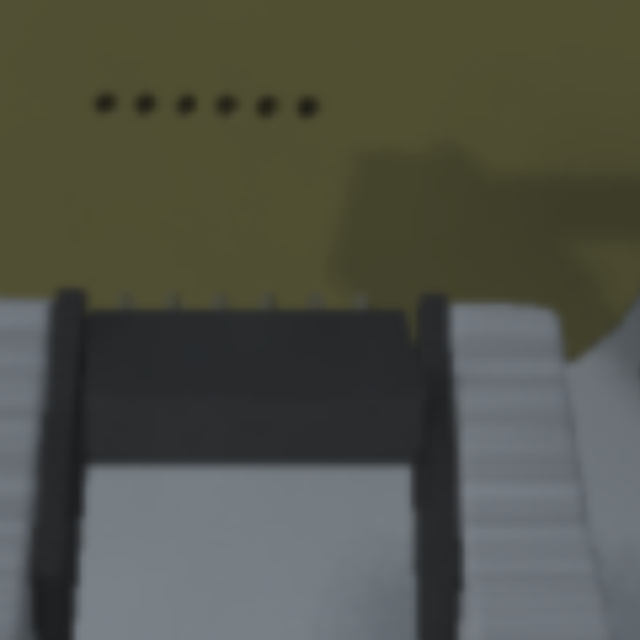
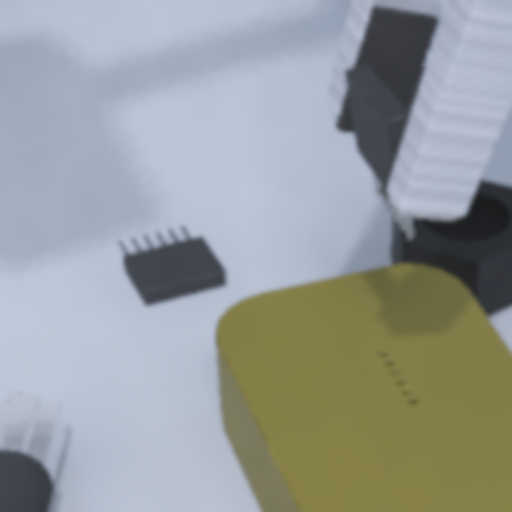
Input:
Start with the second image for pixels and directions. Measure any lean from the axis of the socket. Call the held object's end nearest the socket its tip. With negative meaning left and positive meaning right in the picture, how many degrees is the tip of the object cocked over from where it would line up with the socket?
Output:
8°
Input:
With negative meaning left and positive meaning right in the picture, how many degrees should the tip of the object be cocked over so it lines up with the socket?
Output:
-8°
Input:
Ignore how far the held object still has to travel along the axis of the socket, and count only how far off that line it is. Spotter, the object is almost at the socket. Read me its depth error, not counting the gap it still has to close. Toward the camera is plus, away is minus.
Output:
-2.3 mm
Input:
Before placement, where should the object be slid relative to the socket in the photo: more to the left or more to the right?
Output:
It should be slid more to the right.
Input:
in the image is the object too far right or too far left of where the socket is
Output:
too far left
